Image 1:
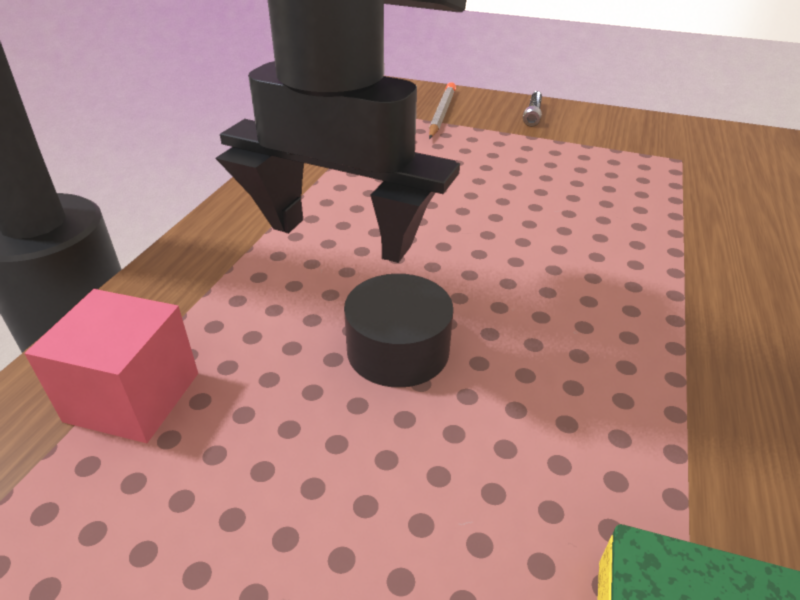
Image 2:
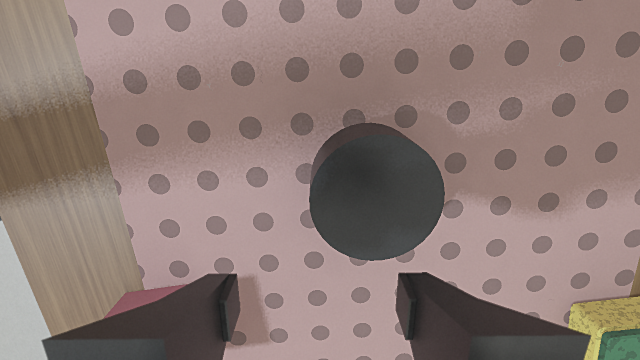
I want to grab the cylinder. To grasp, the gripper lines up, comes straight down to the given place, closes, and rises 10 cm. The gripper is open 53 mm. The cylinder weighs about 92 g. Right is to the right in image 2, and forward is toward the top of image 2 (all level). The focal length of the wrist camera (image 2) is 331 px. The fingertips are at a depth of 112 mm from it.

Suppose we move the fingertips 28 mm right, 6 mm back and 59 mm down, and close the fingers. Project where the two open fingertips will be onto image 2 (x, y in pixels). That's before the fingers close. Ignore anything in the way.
(319, 229) and (423, 228)

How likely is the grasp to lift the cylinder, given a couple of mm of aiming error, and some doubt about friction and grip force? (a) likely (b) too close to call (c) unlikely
c
